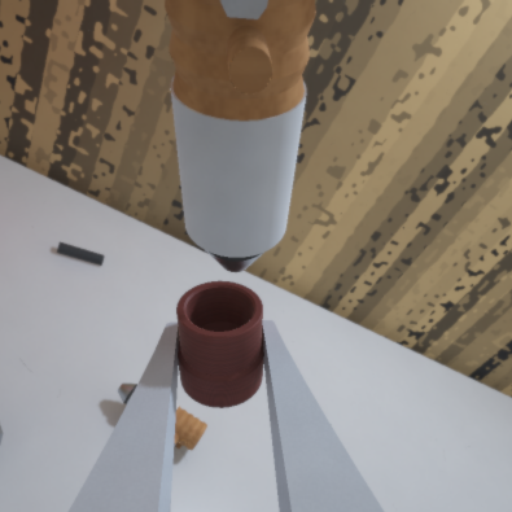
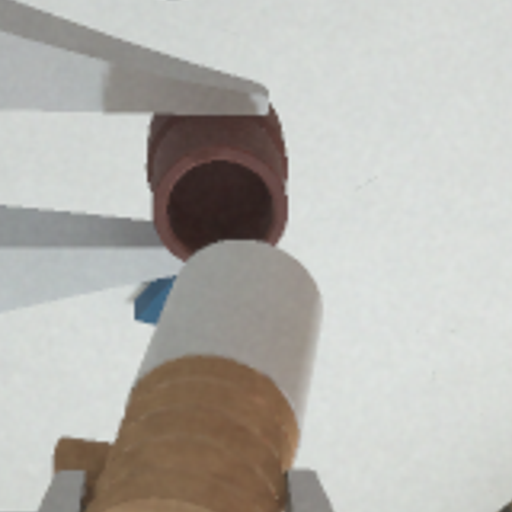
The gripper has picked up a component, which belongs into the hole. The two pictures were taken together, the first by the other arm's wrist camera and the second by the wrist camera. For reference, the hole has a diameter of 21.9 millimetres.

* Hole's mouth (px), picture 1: [220, 306]
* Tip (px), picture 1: [235, 262]
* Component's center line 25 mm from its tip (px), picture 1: [236, 197]
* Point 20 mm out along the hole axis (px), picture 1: [218, 254]
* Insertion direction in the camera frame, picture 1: [-0.03, 0.73, 0.68]
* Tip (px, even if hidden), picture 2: [259, 265]
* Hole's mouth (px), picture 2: [220, 212]
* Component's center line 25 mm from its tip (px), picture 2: [240, 332]
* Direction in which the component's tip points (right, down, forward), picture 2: [0.12, -0.65, 0.75]
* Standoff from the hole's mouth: 11.8 mm
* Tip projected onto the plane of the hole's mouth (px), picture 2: [256, 236]
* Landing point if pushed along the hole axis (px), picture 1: [234, 291]

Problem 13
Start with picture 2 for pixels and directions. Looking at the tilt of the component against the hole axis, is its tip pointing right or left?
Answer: Right

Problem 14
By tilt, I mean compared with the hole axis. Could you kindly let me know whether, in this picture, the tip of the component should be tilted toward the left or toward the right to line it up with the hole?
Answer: The tip should be tilted toward the left.

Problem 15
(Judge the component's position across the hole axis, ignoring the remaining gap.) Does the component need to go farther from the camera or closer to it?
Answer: Closer to the camera, by 6.2 mm.

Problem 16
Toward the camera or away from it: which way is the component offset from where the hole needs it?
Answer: Away

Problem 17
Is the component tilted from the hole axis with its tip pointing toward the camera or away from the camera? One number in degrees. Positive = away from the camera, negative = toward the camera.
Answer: 2

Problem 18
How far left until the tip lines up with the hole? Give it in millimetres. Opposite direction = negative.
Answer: 6.9

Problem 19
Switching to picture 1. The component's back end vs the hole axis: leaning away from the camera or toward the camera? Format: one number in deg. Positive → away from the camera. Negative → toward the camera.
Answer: -12

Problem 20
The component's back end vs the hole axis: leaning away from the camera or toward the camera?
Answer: Toward
